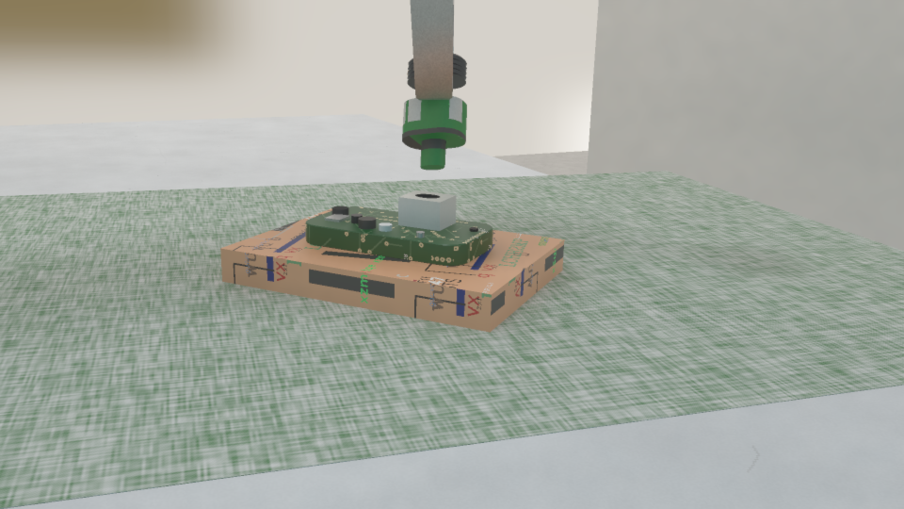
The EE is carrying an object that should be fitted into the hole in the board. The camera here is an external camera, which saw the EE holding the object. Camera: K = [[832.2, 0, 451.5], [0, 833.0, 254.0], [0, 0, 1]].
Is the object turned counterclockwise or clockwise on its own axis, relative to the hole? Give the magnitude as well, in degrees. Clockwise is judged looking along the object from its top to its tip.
2.1° counterclockwise
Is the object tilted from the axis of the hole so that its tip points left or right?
Left
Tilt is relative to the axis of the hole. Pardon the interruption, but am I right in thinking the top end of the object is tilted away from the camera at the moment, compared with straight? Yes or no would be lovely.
Yes
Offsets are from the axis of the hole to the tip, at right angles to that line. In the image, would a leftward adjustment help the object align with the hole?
Yes
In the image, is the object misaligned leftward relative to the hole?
No
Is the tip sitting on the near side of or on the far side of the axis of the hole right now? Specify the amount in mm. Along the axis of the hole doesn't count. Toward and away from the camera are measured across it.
8 mm to the near side
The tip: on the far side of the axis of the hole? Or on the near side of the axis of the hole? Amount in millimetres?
8 mm to the near side
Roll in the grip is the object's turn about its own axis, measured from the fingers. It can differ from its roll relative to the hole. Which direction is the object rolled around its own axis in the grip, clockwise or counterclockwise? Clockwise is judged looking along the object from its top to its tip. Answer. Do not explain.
Clockwise
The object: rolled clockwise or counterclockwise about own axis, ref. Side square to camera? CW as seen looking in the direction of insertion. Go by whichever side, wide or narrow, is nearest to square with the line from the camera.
Clockwise
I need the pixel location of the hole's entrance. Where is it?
(427, 196)
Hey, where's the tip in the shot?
(432, 167)
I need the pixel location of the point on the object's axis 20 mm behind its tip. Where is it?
(434, 122)
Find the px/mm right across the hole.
2.3
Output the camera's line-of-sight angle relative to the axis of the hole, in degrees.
77.8
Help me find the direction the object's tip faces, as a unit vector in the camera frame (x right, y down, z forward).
[-0.04, 0.98, -0.21]
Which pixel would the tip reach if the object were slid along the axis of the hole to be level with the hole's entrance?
(432, 199)
